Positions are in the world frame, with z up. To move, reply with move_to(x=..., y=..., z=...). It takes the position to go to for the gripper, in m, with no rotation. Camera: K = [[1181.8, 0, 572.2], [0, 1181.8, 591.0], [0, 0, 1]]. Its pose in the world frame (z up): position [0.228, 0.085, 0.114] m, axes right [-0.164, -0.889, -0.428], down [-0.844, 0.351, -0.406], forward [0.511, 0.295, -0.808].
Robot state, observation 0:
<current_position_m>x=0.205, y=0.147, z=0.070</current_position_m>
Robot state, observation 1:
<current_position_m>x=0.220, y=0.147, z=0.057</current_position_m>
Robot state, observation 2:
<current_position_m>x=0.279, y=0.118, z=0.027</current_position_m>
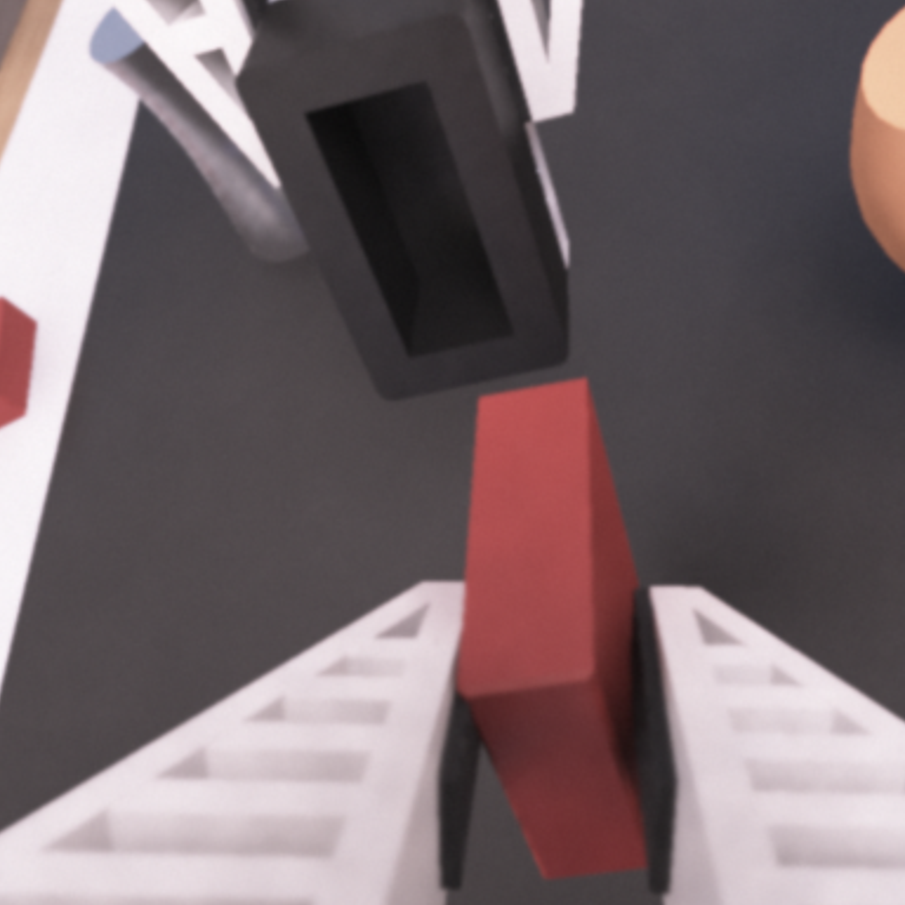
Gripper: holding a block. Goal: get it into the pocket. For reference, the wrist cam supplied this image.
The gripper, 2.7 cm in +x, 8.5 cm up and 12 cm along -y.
move_to(x=0.306, y=-0.002, z=0.112)
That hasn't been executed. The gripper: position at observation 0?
x=0.205, y=0.147, z=0.070
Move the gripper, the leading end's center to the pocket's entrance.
move_to(x=0.310, y=0.124, z=0.038)
